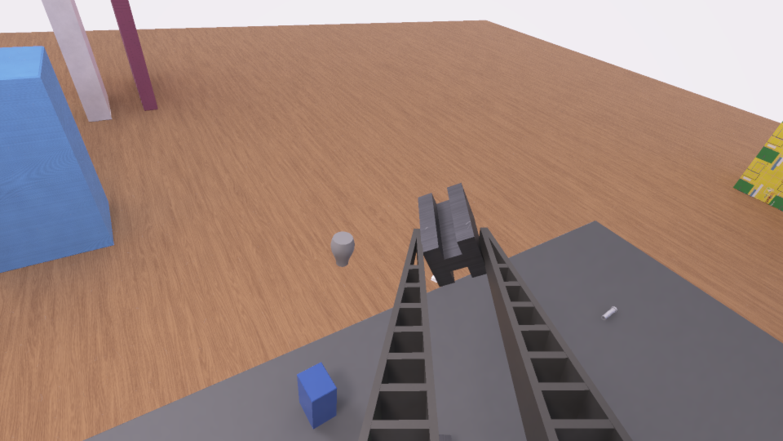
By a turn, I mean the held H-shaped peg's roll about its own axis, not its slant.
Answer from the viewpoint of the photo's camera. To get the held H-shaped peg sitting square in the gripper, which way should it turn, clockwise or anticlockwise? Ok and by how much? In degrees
21.2° clockwise

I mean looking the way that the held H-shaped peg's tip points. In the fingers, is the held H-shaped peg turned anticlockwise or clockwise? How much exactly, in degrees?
21.2° anticlockwise

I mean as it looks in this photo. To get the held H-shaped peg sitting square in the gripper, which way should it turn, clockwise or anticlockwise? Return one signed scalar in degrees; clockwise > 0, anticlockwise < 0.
21.2
